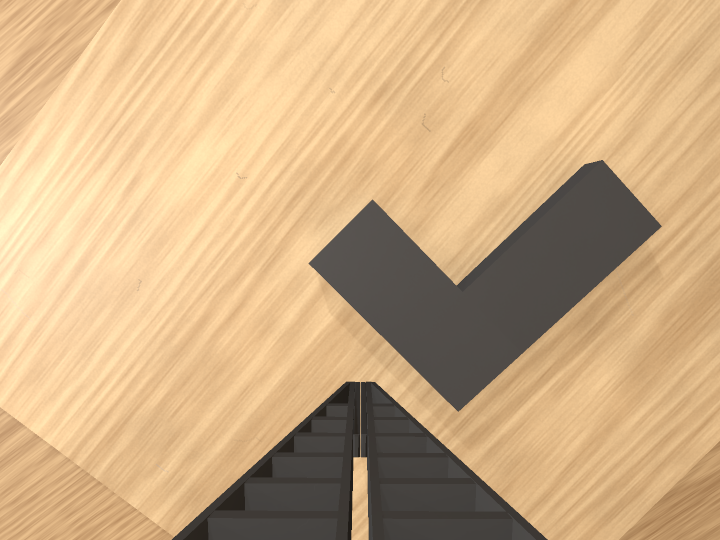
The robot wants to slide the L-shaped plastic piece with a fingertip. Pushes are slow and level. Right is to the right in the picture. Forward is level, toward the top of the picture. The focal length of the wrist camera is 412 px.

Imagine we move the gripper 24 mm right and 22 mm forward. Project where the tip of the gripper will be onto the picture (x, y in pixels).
(430, 329)

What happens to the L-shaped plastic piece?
It slides along with almost no turn.
